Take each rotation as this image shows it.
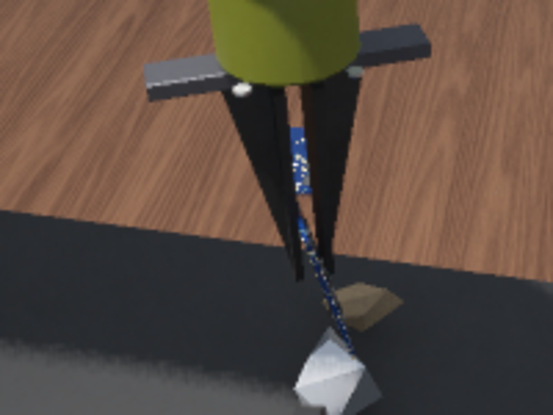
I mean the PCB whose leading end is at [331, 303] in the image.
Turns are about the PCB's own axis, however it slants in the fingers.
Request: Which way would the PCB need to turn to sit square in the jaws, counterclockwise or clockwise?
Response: Clockwise

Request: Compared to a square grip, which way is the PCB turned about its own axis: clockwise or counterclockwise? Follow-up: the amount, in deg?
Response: Counterclockwise, 12°
